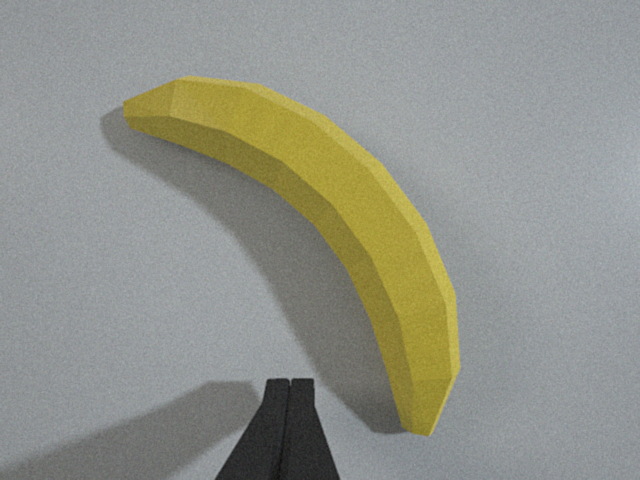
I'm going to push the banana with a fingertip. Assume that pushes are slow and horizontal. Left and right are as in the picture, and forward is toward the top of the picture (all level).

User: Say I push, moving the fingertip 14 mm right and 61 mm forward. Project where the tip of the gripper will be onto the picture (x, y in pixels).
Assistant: (340, 181)

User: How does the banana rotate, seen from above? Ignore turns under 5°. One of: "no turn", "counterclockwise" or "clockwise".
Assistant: counterclockwise
